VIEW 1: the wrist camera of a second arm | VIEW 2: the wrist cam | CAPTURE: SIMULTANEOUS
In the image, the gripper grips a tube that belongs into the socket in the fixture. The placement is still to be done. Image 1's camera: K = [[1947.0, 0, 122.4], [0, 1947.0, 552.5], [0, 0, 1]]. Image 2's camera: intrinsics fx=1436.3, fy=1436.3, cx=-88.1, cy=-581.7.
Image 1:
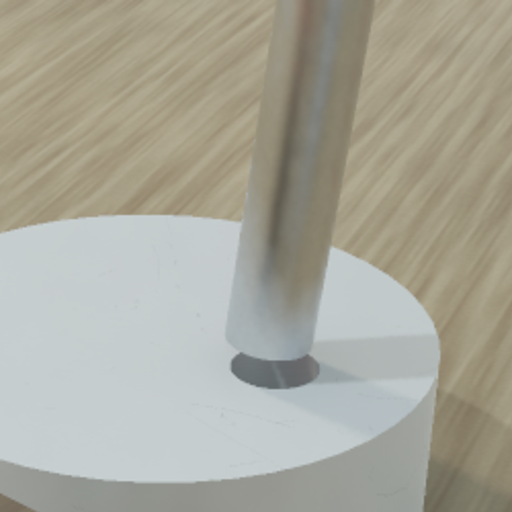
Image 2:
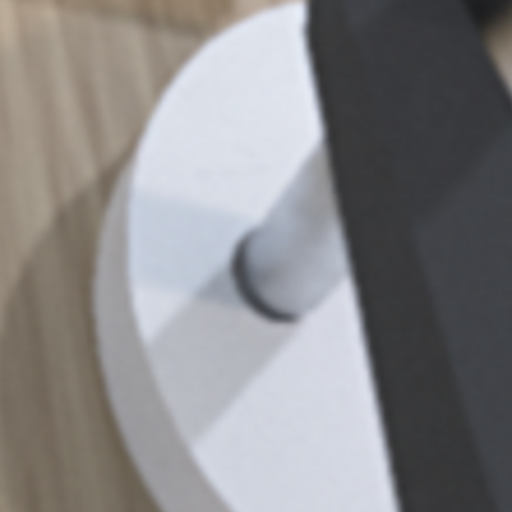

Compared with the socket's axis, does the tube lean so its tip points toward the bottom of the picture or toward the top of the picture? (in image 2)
Up

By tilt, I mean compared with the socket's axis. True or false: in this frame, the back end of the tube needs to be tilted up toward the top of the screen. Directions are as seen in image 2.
True

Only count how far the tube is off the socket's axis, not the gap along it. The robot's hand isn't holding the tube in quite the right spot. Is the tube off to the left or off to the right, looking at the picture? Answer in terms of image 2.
It's off to the right.

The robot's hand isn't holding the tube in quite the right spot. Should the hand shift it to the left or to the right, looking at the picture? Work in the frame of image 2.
It should shift it to the left.
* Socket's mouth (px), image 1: [274, 367]
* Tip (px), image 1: [268, 339]
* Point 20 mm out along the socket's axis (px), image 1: [284, 205]
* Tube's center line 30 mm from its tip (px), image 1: [310, 88]
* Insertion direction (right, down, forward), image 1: [-0.01, 0.83, 0.56]
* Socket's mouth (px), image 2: [273, 273]
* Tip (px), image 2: [289, 265]
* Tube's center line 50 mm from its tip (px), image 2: [392, 141]
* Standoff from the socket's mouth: 3.4 mm
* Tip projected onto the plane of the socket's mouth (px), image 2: [282, 273]
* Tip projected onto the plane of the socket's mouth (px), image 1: [267, 365]

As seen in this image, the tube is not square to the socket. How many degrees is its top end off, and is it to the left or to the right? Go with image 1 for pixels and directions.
6 degrees, to the right

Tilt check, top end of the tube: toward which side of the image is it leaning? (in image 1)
Right
